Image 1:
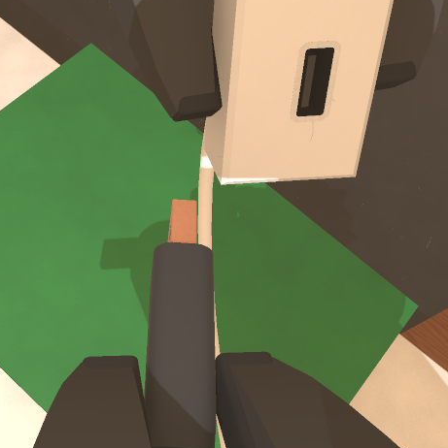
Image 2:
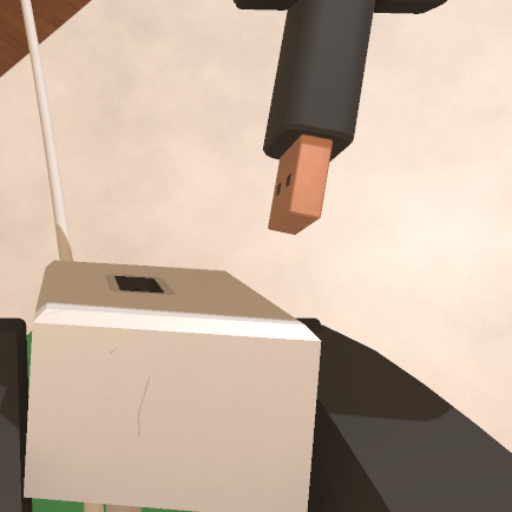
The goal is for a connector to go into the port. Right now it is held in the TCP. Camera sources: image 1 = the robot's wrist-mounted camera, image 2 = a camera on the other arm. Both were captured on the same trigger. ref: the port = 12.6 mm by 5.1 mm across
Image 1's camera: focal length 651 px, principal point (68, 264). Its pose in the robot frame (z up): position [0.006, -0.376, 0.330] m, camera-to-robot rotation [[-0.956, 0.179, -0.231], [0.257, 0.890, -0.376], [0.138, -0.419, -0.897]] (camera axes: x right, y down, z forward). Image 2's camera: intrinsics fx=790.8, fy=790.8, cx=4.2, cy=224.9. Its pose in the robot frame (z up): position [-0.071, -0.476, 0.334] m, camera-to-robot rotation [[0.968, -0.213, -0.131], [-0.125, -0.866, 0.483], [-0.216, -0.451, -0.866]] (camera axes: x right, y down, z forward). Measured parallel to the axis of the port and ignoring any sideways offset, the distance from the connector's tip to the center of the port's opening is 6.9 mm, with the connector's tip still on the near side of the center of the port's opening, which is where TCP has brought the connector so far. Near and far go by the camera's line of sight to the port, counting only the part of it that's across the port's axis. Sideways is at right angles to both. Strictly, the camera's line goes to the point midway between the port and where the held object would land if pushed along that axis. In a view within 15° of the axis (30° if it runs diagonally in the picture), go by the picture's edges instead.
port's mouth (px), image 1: (314, 82)
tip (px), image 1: (181, 220)
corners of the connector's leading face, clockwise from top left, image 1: (172, 198), (196, 199), (190, 241), (167, 240)
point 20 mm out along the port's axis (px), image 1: (357, 125)
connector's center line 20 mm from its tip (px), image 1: (180, 304)
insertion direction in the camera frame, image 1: [-0.02, -0.56, 0.83]
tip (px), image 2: (292, 224)
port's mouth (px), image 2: (137, 284)
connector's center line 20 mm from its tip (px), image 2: (313, 99)
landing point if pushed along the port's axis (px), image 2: (289, 270)
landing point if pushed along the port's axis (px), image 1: (176, 203)
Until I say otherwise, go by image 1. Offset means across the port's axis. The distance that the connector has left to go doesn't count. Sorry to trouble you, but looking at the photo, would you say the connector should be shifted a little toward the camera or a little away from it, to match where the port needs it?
toward
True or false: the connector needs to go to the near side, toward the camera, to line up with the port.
True
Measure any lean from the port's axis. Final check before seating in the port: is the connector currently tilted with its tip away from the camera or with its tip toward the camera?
It is tilted with its tip 9° toward the camera.
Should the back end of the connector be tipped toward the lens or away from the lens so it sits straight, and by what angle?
Toward the lens, 9°
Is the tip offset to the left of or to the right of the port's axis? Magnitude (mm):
33.0 mm left
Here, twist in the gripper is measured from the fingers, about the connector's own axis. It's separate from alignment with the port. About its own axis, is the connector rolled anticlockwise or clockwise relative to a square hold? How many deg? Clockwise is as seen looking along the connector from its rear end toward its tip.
2 degrees anticlockwise
